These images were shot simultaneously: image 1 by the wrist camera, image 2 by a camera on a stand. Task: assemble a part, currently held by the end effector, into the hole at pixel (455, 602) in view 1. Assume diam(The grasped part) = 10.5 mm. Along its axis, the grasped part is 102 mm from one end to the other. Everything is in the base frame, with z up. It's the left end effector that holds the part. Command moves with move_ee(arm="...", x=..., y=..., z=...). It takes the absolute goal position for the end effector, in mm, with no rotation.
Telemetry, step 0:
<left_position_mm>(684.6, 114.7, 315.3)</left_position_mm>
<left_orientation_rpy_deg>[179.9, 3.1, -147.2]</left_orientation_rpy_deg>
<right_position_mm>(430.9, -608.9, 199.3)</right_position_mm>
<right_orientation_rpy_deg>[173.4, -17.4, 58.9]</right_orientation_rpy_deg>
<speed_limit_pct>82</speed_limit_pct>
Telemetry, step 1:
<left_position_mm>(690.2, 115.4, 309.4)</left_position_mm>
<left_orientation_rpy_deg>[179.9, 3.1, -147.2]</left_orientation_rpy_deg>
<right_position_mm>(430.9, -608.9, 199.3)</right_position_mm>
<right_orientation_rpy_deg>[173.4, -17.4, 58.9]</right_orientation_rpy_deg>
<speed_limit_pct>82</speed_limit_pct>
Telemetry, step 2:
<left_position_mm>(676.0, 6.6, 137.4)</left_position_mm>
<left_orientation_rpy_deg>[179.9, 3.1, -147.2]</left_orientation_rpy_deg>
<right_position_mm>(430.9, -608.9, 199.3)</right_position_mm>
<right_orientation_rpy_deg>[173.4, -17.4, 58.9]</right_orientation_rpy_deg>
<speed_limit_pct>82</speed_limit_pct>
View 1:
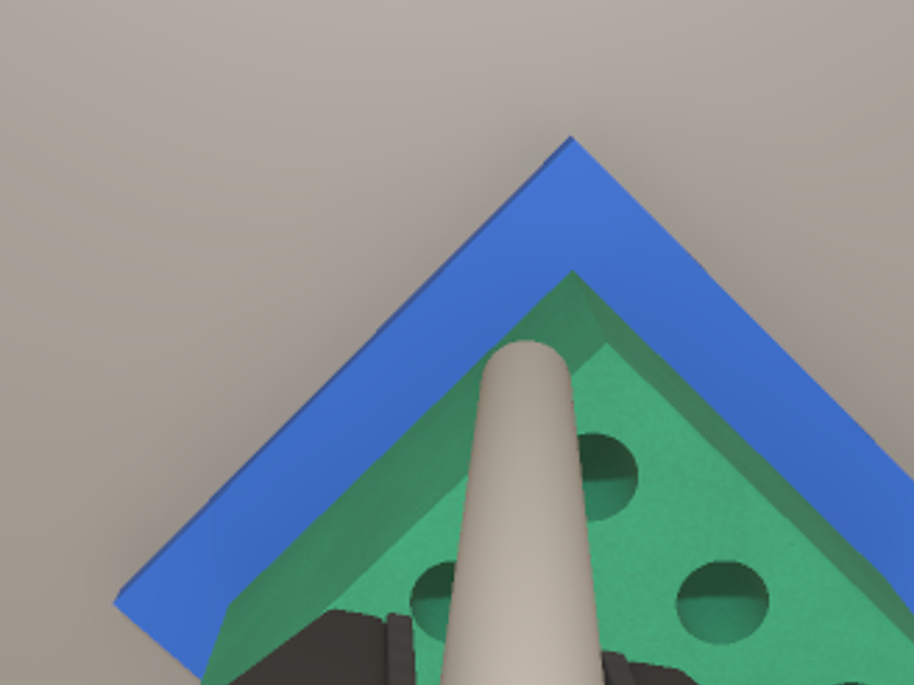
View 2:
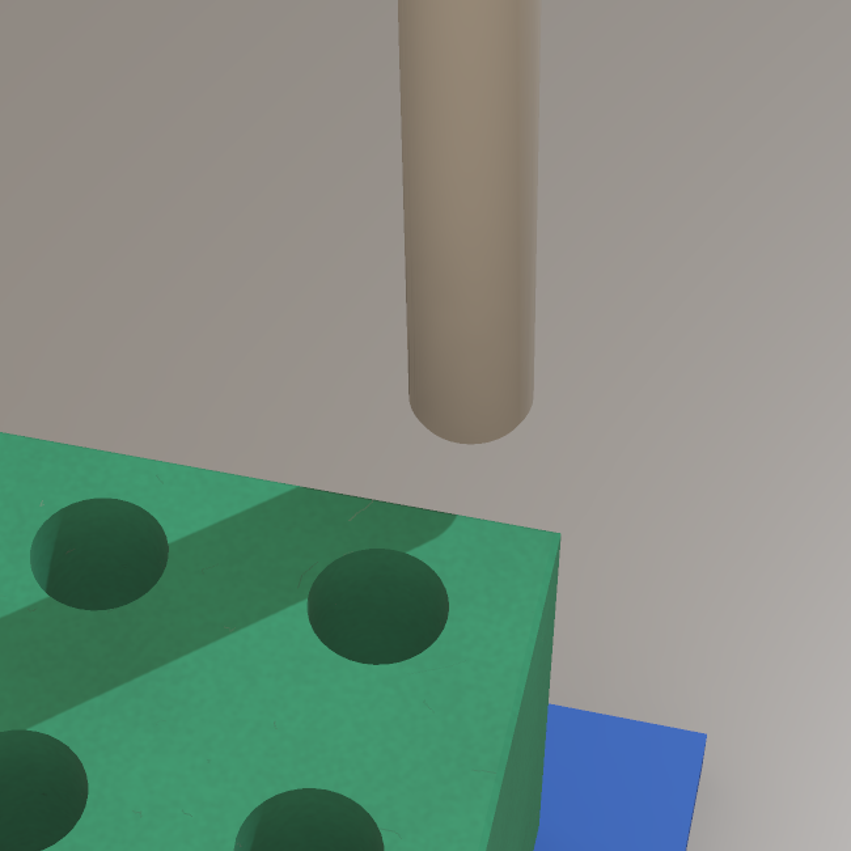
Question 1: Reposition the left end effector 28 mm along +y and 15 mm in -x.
move_ee(arm="left", x=661.0, y=34.6, z=137.4)
